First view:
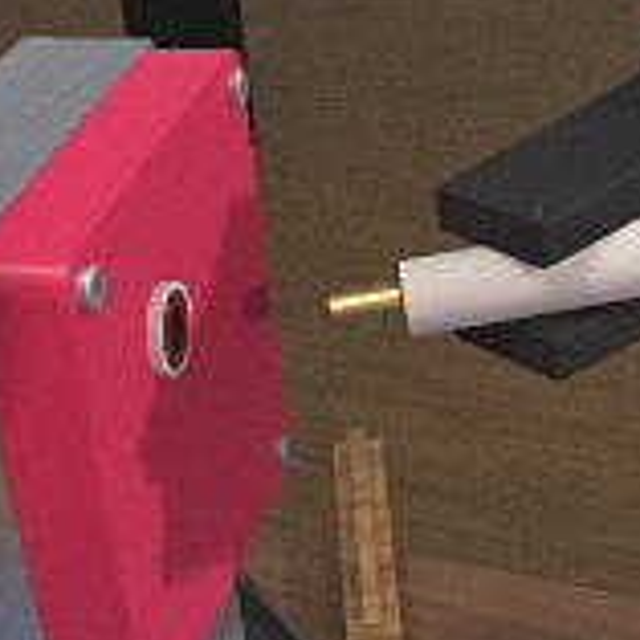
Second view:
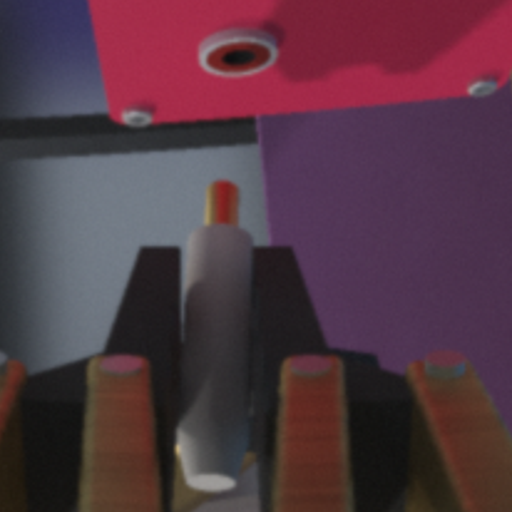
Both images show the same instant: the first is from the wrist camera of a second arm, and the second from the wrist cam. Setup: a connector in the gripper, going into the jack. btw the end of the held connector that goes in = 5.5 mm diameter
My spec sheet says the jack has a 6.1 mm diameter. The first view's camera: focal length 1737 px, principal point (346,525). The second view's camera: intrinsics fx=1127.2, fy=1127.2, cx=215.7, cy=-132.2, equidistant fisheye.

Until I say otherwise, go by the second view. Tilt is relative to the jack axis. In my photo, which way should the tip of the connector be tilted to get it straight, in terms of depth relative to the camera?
Toward the camera

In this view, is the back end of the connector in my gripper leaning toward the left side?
Yes

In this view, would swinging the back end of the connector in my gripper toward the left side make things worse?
Yes

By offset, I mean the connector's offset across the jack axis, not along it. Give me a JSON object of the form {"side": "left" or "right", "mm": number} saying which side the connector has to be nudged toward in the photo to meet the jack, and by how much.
{"side": "right", "mm": 4.8}
